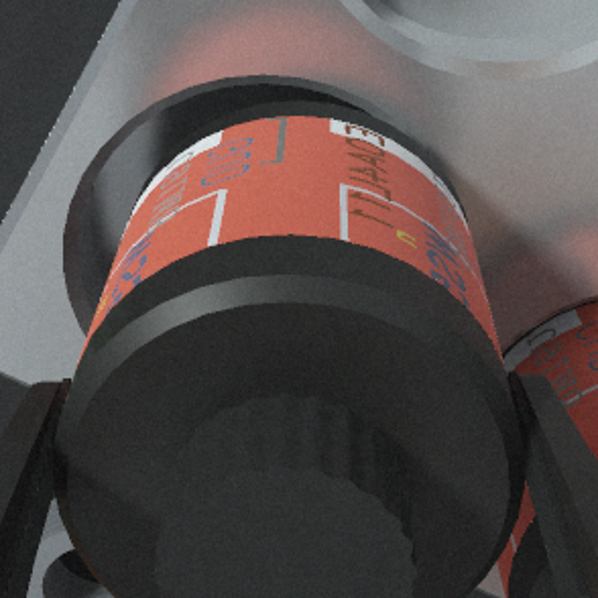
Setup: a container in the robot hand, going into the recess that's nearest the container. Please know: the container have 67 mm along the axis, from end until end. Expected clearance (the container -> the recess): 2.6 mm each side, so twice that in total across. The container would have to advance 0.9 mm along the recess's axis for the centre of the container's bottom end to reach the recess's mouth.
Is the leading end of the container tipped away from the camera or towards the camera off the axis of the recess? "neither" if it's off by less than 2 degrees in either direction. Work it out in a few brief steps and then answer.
Leading end at (299, 257)
50 mm back along its center line: (290, 466)
If it were straight, that would be at (304, 463)
The difference has a component of 2.8 px away from the camera
At about 7.48 px/mm, that's 2.8 / 7.48 = 0.4 mm
Its back end leans asin(0.4 / 50) = 0° that way
Answer: neither
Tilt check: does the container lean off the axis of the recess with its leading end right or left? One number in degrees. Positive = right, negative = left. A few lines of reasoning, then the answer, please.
Leading end at (299, 257)
50 mm back along its center line: (290, 466)
If it were straight, that would be at (304, 463)
The difference has a component of 14.4 px left
At about 9.08 px/mm, that's 14.4 / 9.08 = 1.6 mm
Its back end leans asin(1.6 / 50) = 2° that way, so its leading end points right
Answer: +2
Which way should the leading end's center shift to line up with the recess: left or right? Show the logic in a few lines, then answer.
Leading end at (299, 257), recess at (265, 265)
Gap along the axis ≈ 0.9 mm
Pushed straight in, it lands at (299, 254)
Its miss has a component of 34.1 px right
Scale that way ≈ 6.68 px/mm
Offset = 34.1 / 6.68 = 5.1 mm
Answer: left
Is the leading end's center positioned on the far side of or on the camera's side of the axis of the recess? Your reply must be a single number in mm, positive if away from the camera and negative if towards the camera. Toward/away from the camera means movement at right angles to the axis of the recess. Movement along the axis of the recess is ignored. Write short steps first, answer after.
Leading end at (299, 257), recess at (265, 265)
Gap along the axis ≈ 0.9 mm
Pushed straight in, it lands at (299, 254)
Its miss has a component of 11.3 px towards the camera
Scale that way ≈ 5.96 px/mm
Offset = 11.3 / 5.96 = 1.9 mm
Answer: -1.9
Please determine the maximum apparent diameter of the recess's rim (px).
374 px
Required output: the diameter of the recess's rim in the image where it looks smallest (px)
332 px
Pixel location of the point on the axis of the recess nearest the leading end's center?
(265, 268)
